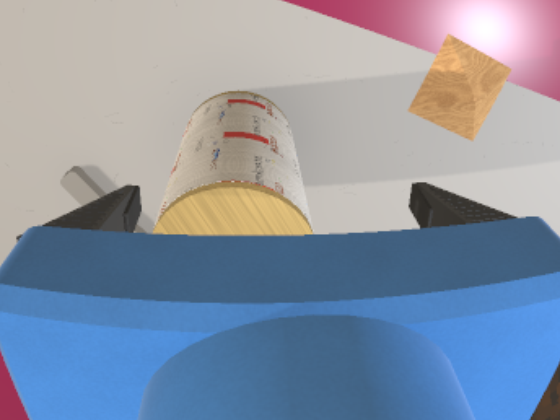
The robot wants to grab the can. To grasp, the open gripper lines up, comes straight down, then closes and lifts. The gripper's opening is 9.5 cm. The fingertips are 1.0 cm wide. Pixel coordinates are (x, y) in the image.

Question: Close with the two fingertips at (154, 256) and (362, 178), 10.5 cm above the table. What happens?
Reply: It's held firmly, and lifts cleanly.
